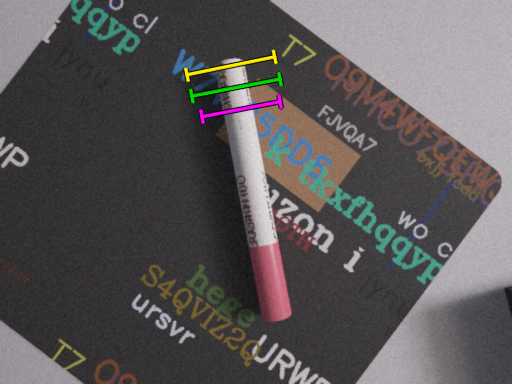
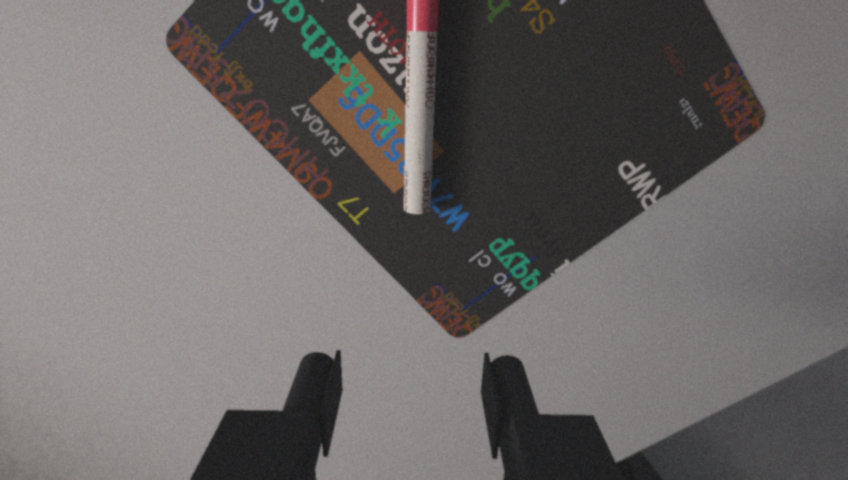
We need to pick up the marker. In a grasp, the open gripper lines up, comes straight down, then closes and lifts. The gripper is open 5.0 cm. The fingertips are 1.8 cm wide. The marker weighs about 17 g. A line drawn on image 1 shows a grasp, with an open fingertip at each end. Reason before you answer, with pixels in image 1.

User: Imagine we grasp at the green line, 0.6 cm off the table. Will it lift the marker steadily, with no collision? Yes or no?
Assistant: Open fingertips: (191, 96) and (279, 79)
Way in: clear.
The fingers overlap it by 1.0 cm from their tips.
Width at the pads: 1.5 cm
Once gripped, the pads press on it head-on.
Weight: about 17 g
Center of mass: (253, 190), 5.8 cm horizontally from the middle of where it's gripped
The pads can hold that.
Answer: Yes
